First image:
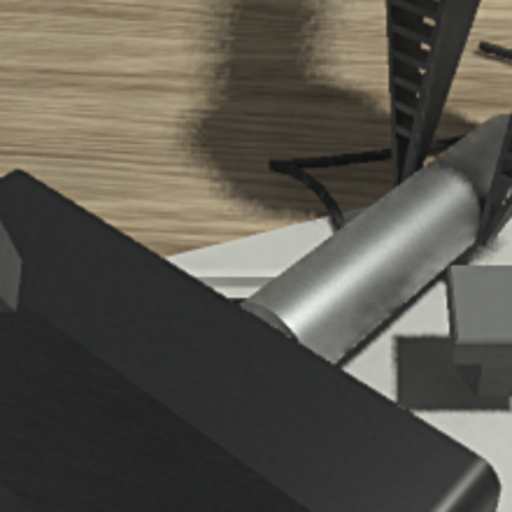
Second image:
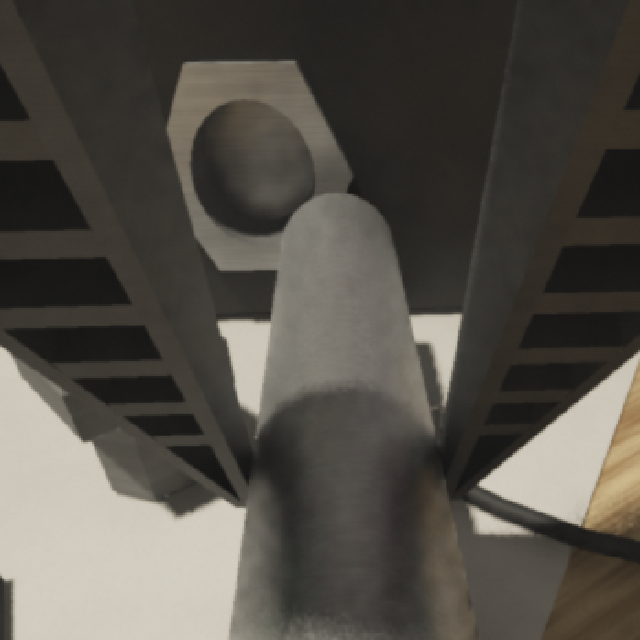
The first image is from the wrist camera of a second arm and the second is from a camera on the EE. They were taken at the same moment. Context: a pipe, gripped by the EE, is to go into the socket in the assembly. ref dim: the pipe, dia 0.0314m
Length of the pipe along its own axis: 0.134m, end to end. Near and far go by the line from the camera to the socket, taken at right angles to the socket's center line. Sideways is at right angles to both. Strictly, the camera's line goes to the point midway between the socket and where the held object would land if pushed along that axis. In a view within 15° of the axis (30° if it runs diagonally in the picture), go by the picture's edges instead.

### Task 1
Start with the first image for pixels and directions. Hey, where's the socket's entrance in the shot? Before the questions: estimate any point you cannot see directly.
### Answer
[268, 412]
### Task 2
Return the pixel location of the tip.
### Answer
[270, 348]
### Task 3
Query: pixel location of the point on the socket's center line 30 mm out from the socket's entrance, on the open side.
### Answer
[342, 343]
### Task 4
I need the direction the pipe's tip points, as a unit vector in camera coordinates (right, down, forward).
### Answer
[-0.63, 0.56, -0.54]
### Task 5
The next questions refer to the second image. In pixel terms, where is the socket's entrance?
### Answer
[253, 178]
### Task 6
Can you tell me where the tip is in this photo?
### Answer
[338, 258]
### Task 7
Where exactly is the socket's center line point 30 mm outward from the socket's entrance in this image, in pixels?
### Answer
[242, 206]
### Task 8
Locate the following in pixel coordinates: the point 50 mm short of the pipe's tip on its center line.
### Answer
[342, 351]
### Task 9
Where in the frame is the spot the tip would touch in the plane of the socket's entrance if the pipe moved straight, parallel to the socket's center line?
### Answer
[337, 230]
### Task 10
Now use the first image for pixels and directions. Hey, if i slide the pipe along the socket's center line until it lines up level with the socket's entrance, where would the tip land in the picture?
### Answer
[210, 400]
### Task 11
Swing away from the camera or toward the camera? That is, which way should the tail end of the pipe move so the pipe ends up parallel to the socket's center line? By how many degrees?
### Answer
Toward, 3°
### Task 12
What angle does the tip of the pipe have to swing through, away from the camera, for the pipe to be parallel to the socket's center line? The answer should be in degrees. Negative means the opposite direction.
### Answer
+3
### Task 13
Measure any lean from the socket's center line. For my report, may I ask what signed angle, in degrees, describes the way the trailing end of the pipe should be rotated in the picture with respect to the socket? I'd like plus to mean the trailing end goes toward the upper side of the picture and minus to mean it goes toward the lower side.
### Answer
+2°
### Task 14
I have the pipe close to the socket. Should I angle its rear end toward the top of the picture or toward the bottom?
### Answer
Top
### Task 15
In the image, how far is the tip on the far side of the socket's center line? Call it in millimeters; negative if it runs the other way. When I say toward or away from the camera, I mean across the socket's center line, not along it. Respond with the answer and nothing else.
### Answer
+24
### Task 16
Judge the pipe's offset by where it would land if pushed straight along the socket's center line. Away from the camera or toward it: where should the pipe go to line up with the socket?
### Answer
Toward it
